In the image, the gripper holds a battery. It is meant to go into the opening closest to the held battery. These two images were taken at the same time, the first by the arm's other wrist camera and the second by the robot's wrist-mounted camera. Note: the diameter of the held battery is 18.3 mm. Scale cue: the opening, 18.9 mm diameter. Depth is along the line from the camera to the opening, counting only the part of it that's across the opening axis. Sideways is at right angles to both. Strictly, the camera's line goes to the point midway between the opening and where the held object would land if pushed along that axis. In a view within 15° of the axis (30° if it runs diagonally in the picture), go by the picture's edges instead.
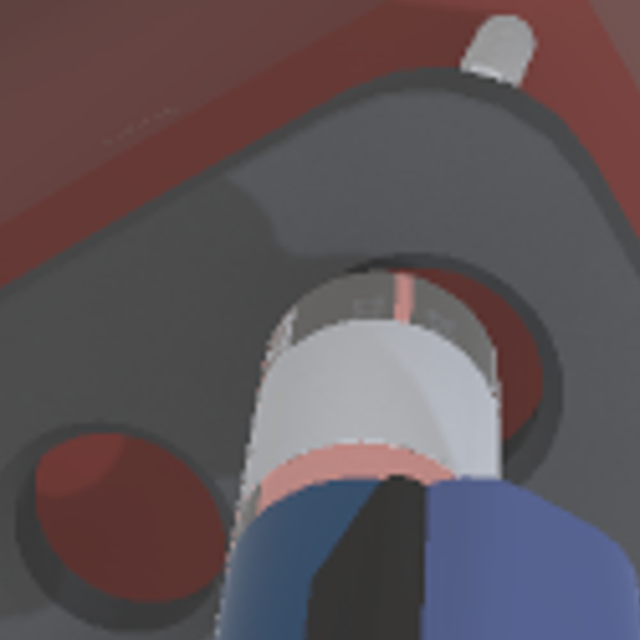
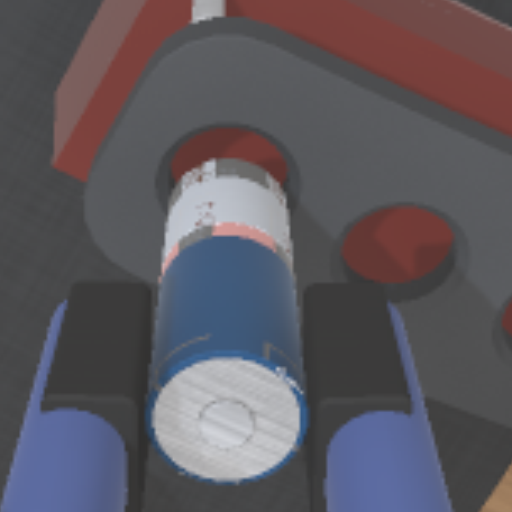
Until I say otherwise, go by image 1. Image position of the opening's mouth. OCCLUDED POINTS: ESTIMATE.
x=422, y=388
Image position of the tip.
x=380, y=375
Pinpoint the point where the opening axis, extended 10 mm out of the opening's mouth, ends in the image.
x=402, y=439
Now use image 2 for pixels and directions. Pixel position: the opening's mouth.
x=228, y=186
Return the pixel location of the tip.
x=227, y=212
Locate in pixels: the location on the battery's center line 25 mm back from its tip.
x=227, y=278
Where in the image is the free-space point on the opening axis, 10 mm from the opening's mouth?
x=226, y=219
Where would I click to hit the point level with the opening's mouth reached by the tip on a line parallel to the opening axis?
x=228, y=204
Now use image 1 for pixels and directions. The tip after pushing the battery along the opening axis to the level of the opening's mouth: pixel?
x=385, y=365
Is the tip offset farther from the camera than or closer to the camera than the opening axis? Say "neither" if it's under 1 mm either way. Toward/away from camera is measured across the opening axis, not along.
neither
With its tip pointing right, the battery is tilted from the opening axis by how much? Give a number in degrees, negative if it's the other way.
-8.8
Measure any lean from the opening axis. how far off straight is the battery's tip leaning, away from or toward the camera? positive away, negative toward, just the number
-2.8°
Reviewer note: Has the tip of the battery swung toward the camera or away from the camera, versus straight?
The tip has swung 2.8° toward the camera.
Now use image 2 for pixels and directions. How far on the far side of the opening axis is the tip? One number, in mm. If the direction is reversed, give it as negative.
3.4
